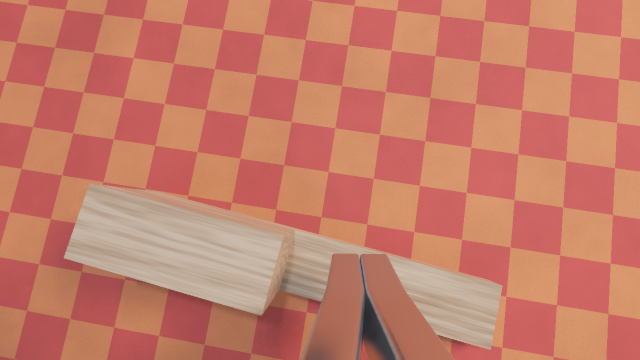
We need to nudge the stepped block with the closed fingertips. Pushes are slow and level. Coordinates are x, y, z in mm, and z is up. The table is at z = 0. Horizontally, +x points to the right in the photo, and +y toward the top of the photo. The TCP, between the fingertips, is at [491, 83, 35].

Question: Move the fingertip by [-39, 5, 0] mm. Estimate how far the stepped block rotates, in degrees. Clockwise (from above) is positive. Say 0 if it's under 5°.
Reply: 0

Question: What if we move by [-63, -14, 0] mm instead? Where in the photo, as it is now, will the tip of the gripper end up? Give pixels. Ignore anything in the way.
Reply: [185, 317]

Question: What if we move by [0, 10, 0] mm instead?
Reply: [358, 252]

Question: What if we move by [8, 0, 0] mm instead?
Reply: [380, 280]

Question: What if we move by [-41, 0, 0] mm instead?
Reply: [248, 279]

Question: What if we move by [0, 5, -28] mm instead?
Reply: [352, 255]
